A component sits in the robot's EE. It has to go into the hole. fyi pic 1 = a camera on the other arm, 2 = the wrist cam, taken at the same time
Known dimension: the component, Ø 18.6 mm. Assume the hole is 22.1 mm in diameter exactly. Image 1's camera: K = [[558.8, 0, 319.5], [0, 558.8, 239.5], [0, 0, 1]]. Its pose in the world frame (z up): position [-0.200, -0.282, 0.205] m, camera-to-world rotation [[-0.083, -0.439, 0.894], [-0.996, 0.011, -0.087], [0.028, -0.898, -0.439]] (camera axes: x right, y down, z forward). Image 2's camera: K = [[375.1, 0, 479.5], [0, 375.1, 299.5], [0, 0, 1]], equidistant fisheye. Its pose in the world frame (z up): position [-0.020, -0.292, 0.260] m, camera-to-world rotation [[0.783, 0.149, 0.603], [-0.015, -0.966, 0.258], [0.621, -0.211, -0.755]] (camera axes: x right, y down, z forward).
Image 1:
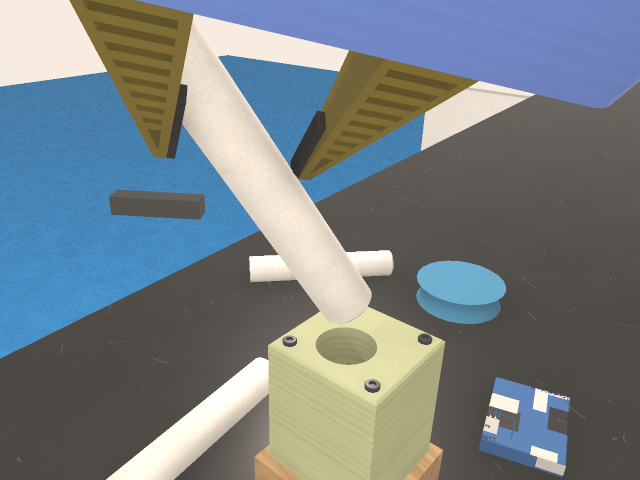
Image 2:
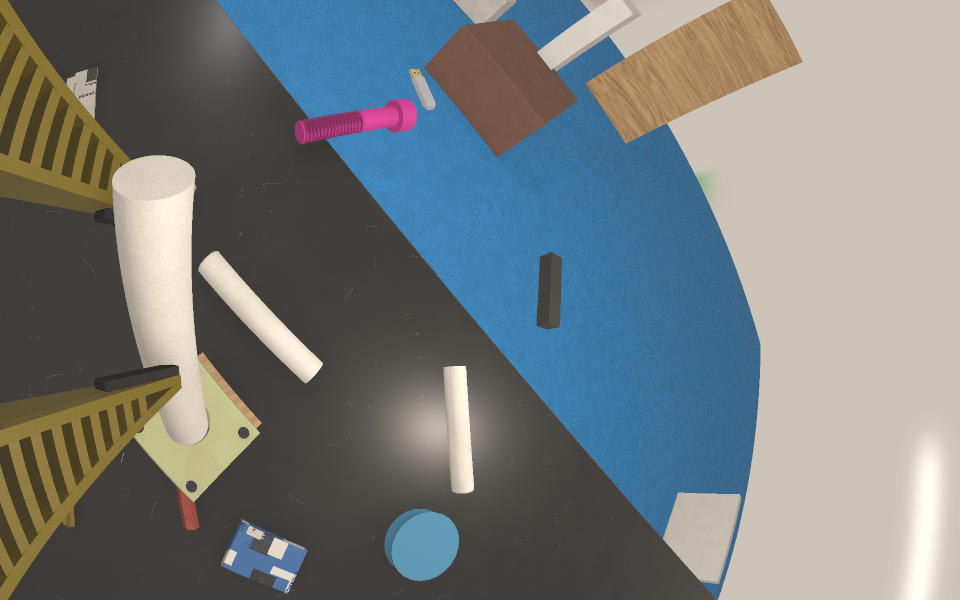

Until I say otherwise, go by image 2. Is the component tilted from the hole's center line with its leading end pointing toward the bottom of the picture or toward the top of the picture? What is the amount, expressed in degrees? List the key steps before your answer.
Leading end at (186, 424)
50 mm back along its center line: (167, 345)
If it were straight, that would be at (169, 441)
The difference has a component of 94.2 px toward the top of the picture
At about 3.61 px/mm, that's 94.2 / 3.61 = 26.1 mm
Its back end leans asin(26.1 / 50) = 31° that way, so its leading end points toward the bottom of the picture
So: Down, 31°
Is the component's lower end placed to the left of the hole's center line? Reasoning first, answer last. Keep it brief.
Leading end at (186, 424), hole at (186, 419)
Gap along the axis ≈ 15.7 mm
Pushed straight in, it lands at (190, 421)
Its miss has a component of 3.7 px to the right
Scale that way ≈ 2.15 px/mm
Offset = 3.7 / 2.15 = 1.7 mm
So: No
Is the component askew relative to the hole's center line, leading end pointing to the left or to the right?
Right
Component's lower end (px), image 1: (348, 305)
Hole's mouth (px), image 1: (346, 345)
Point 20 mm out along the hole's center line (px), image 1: (349, 297)
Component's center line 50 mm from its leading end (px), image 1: (272, 195)
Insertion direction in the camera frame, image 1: [-0.03, 0.90, 0.44]
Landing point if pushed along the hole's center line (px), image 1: (346, 342)
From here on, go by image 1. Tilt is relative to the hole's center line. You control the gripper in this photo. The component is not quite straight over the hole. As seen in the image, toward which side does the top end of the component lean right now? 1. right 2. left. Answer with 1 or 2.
2
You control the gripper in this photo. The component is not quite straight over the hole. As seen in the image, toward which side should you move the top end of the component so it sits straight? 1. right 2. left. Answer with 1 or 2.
1
